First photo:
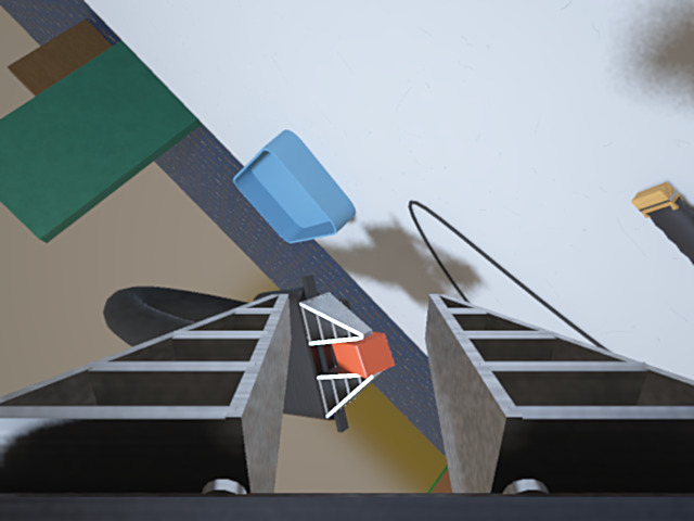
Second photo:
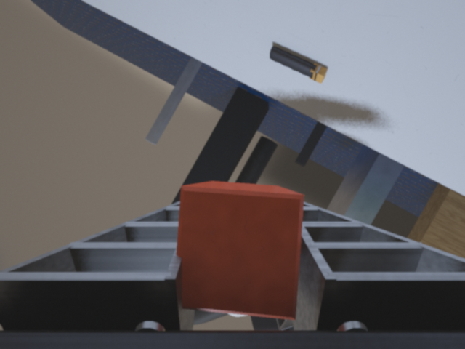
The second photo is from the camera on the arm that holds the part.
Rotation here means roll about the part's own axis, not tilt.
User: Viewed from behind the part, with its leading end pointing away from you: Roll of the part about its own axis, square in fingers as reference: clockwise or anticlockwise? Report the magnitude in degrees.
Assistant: Clockwise, 4°
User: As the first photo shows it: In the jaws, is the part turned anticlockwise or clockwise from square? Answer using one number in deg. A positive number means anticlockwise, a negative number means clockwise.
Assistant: 4
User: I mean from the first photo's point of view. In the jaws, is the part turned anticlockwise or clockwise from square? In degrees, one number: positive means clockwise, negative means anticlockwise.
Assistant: -4
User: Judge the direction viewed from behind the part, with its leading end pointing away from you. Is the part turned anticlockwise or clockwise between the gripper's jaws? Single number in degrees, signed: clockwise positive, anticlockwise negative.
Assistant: 4
